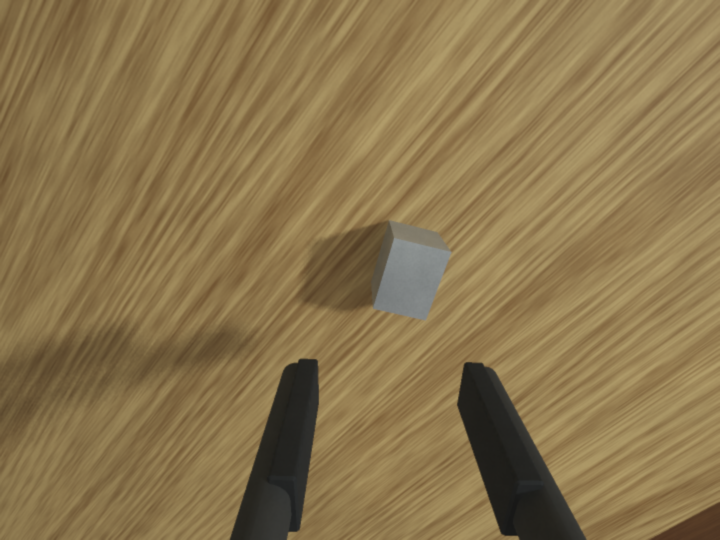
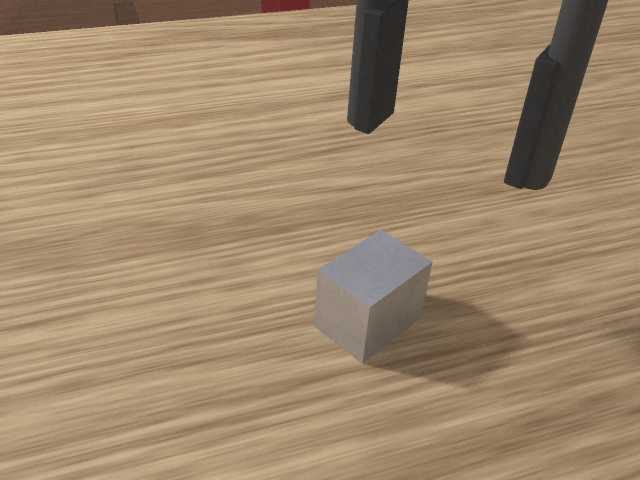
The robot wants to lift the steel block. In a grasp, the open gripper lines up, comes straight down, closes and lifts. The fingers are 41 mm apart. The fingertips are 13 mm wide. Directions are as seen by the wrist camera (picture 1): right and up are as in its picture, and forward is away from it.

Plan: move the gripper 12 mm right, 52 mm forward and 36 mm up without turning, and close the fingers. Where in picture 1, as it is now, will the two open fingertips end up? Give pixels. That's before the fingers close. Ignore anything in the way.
[359, 261] and [452, 263]

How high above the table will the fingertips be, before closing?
6 mm

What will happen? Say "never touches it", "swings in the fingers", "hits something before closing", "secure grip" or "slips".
secure grip
